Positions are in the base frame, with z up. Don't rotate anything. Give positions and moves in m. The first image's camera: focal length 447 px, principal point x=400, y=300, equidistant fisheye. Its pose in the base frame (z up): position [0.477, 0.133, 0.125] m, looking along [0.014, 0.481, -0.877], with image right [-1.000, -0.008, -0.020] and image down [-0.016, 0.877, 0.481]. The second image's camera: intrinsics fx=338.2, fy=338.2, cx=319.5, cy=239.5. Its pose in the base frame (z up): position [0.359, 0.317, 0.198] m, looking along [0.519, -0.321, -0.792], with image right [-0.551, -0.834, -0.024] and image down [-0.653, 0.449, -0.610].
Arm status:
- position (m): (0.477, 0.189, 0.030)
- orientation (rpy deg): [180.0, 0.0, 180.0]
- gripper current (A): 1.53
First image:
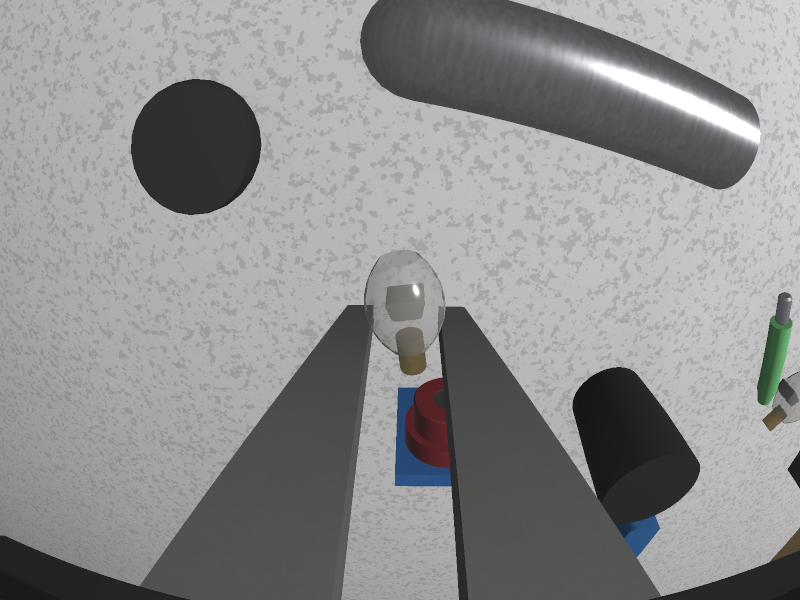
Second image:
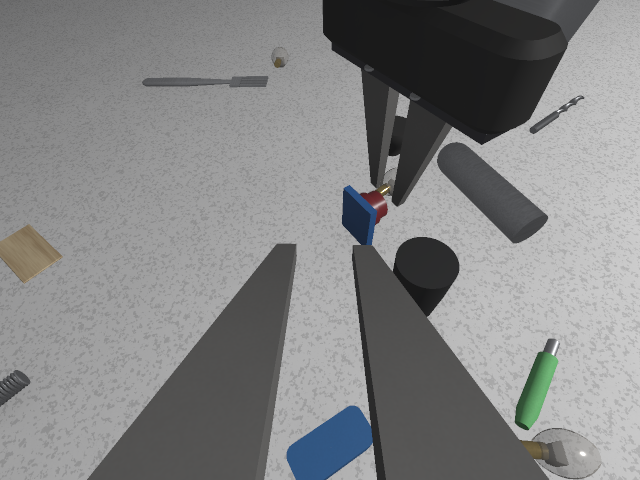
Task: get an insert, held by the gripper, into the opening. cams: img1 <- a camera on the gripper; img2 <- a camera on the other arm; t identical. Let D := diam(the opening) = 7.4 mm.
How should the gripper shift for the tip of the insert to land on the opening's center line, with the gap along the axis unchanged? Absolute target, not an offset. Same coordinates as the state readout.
(0.468, 0.189, 0.033)
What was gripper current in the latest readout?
1.53 A
